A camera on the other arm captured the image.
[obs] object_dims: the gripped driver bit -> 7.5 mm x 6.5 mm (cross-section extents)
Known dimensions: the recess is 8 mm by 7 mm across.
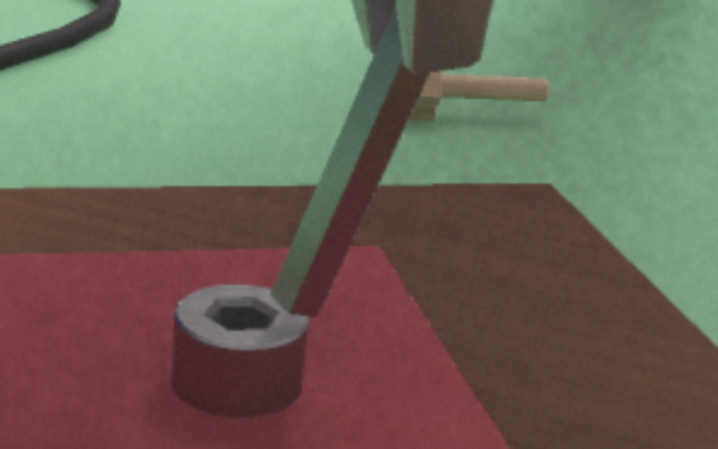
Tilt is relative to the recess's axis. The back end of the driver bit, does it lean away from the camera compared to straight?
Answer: No
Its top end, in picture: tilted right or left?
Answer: right
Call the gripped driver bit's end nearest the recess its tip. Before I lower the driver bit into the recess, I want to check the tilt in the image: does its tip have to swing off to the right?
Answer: Yes
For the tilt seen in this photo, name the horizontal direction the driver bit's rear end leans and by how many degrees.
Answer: Right, 15°
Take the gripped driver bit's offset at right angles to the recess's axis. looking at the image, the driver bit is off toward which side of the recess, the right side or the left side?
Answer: the right side
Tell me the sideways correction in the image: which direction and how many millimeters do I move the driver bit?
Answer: Left, 7 mm
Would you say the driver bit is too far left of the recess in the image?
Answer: No
